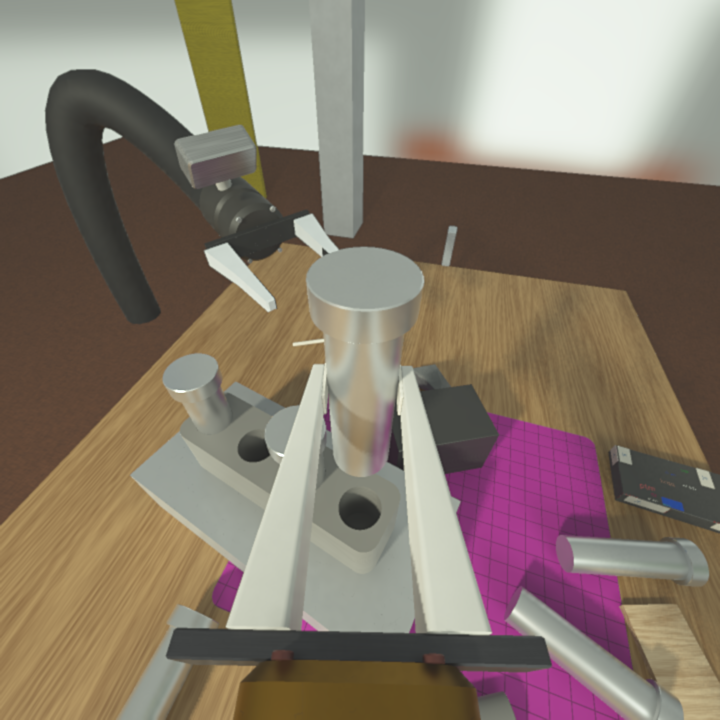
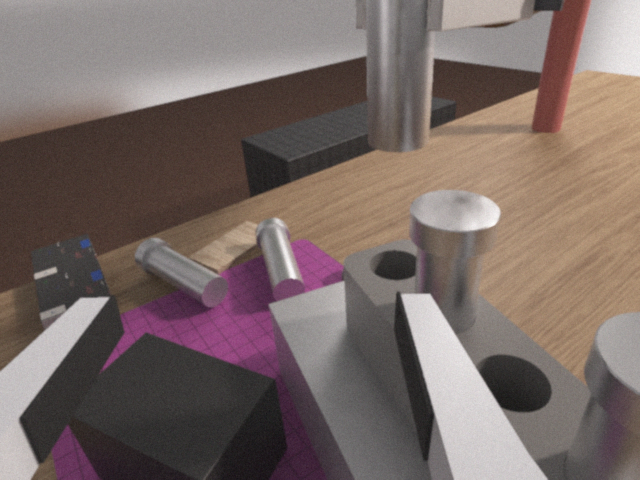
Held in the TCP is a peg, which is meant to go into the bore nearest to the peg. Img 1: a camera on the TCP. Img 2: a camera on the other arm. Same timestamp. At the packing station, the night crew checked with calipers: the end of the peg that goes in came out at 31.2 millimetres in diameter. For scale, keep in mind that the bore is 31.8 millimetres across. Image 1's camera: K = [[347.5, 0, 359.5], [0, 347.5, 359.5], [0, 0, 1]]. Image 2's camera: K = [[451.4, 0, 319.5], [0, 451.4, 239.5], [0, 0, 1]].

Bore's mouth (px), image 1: (360, 507)
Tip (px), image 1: (360, 451)
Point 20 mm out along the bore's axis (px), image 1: (360, 495)
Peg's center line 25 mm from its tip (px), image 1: (361, 425)
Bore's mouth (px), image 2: (395, 264)
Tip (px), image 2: (398, 141)
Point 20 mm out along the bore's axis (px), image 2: (395, 236)
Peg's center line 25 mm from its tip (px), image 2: (399, 92)
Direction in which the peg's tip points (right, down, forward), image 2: [0.07, 0.84, 0.53]
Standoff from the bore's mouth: 0.0789 m
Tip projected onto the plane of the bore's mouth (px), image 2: (395, 264)
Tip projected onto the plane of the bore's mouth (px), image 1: (359, 506)
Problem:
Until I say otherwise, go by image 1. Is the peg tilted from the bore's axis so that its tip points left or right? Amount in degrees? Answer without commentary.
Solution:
0°
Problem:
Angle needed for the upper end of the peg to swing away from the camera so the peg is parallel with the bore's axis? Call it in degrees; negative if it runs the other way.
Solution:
0
